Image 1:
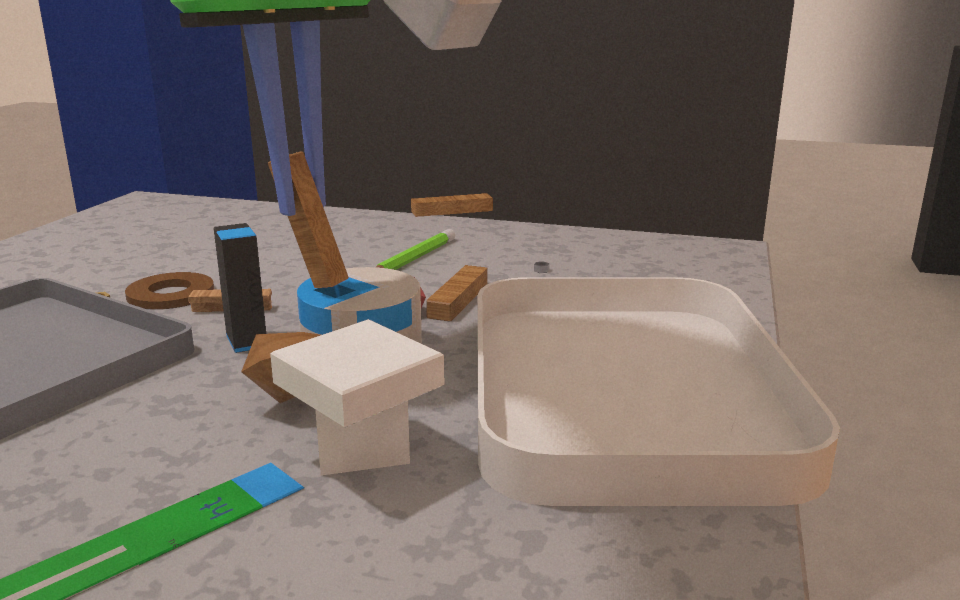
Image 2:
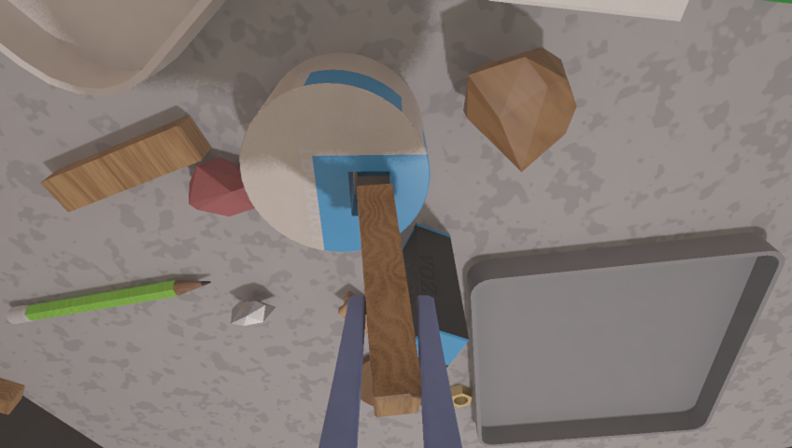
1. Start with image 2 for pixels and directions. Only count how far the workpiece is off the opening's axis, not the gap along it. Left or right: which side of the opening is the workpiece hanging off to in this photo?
right

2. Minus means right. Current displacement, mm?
-2 mm

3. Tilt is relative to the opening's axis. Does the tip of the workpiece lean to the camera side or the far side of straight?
It leans to the camera side, by 17°.

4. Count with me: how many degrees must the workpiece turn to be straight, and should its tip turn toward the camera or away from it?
17 degrees, away from the camera.

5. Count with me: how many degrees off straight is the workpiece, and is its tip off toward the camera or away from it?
17 degrees, toward the camera.

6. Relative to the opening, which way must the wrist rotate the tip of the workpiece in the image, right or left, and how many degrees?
Right, 8 degrees

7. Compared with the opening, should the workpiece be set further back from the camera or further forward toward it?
Further back

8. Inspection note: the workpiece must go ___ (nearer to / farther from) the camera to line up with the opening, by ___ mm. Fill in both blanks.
Farther from, 1 mm

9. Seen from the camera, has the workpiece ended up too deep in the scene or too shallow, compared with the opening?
Too shallow
